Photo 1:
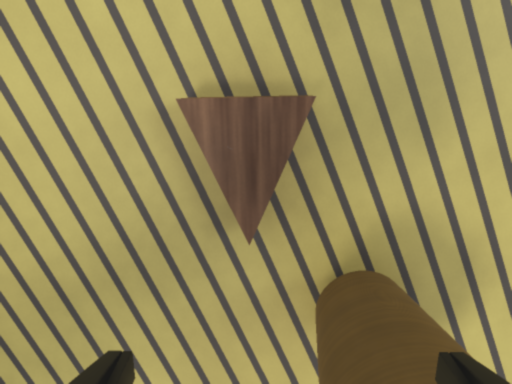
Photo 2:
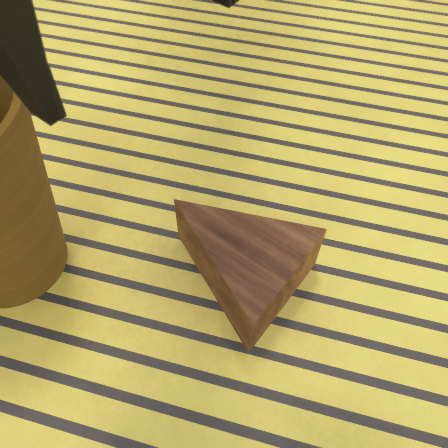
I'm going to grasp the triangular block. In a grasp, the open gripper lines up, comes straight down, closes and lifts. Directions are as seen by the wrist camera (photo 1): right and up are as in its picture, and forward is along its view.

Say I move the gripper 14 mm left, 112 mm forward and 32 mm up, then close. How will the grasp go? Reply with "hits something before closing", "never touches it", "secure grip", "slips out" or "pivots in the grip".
secure grip
